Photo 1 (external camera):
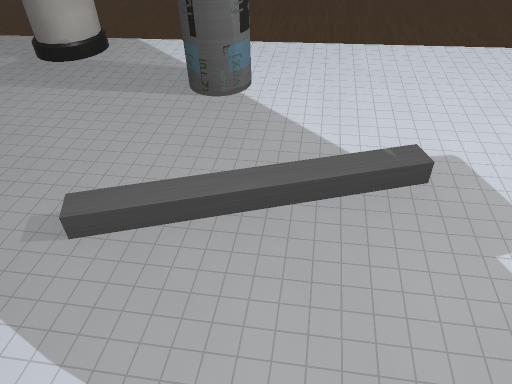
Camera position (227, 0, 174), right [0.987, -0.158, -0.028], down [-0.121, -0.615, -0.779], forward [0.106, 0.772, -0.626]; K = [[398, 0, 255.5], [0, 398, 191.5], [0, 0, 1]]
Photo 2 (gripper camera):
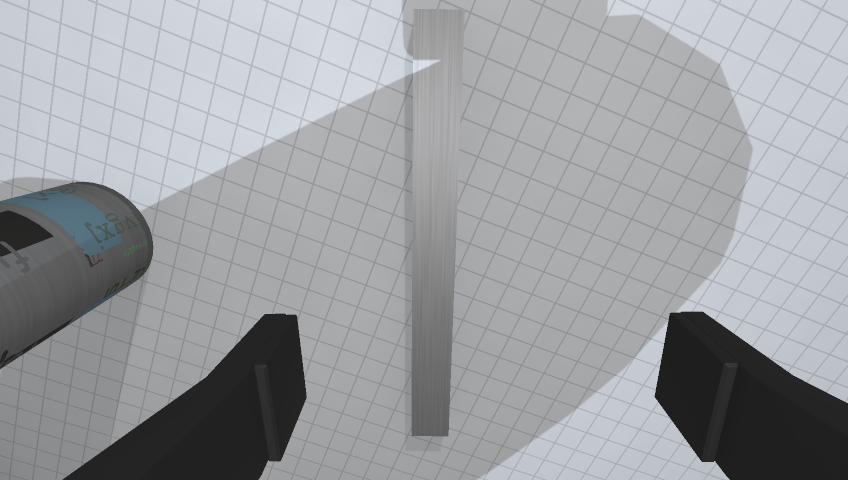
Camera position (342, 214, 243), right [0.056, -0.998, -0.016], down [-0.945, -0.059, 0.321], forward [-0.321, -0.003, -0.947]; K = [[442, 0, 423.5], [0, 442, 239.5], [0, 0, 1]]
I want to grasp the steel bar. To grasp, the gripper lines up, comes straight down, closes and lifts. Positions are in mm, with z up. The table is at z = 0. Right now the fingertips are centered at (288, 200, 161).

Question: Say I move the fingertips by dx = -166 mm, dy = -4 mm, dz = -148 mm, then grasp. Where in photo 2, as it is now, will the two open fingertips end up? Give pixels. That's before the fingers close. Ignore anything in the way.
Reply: (379, 446) and (497, 446)

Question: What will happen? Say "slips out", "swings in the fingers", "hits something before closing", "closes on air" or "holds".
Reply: closes on air
